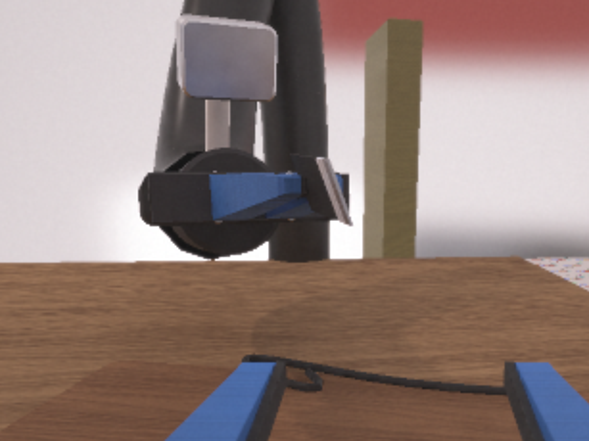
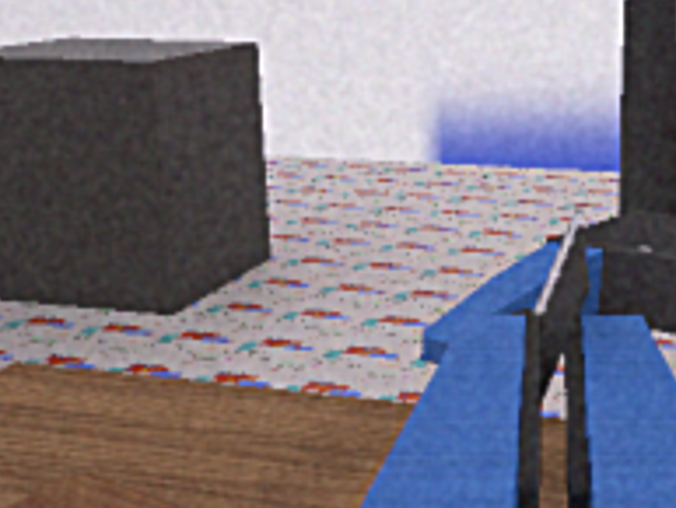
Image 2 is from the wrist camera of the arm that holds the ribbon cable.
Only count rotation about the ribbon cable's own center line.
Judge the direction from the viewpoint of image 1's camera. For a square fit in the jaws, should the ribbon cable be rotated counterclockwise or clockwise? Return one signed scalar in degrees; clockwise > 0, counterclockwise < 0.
21
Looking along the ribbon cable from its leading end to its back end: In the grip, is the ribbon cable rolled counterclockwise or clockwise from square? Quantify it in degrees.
counterclockwise, 21 deg
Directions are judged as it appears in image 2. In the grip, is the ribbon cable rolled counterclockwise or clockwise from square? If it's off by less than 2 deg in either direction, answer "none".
clockwise
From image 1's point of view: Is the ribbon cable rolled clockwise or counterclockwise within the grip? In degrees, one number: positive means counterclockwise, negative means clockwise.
21
